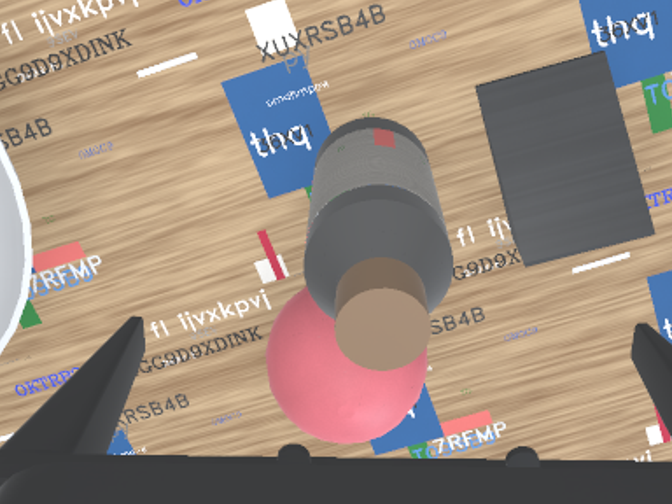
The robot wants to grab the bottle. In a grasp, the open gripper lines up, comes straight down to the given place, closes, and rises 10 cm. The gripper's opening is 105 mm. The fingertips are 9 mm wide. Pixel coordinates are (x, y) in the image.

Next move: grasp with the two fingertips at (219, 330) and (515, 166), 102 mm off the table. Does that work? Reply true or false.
false
